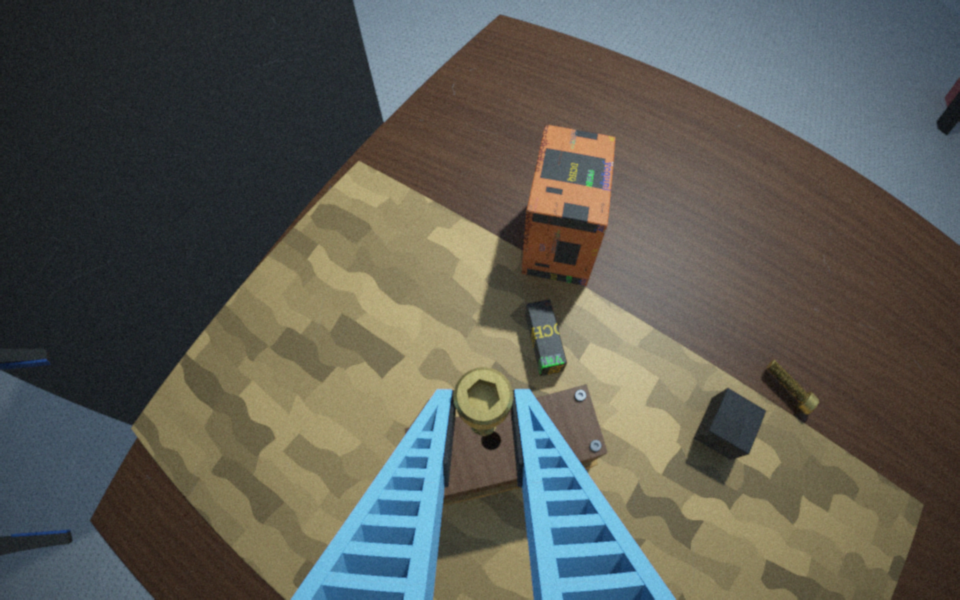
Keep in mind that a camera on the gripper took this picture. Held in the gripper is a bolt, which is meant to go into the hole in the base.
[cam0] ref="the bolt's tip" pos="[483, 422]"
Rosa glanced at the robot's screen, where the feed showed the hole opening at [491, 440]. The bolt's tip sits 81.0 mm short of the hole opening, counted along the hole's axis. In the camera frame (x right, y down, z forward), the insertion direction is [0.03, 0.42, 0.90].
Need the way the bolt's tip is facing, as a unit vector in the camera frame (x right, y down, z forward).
[0.00, 0.39, 0.92]
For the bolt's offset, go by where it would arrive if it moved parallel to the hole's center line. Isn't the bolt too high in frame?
No
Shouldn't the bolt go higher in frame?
Yes
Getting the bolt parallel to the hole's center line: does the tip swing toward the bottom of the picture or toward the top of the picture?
down
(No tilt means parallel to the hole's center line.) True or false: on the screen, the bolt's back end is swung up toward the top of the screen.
False
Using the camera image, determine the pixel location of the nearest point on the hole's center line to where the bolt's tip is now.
[487, 407]
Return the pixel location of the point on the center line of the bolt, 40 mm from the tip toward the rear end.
[483, 402]
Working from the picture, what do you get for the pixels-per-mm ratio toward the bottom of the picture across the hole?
1.9
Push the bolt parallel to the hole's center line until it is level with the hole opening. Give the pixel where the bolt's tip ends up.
[487, 451]
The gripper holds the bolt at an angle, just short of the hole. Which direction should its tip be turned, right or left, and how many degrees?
Right, 2 degrees
